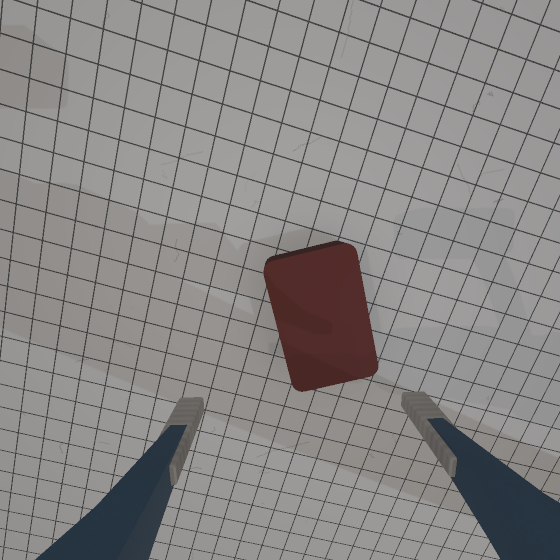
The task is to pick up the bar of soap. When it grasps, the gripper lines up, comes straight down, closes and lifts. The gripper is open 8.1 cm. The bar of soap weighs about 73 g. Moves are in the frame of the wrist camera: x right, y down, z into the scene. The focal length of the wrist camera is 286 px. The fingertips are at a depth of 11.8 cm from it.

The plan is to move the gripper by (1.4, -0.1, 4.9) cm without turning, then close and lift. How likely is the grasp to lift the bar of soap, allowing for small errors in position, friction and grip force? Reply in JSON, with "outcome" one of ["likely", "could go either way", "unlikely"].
{"outcome": "likely"}

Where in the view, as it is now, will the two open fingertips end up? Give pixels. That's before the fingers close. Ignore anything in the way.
(250, 365) and (389, 362)

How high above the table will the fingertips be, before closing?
1.9 cm

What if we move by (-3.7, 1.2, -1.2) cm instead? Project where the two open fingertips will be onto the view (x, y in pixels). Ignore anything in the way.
(94, 450) and (314, 444)

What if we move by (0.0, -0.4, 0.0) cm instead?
(204, 395) and (400, 390)
